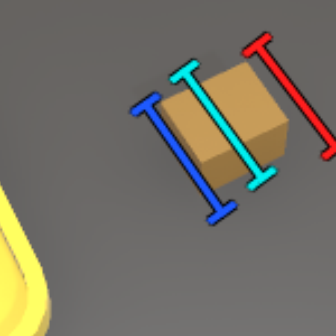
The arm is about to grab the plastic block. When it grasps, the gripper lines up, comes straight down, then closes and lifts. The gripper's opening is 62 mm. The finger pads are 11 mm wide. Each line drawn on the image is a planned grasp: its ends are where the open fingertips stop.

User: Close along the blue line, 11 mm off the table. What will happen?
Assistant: It's held firmly, and lifts cleanly.
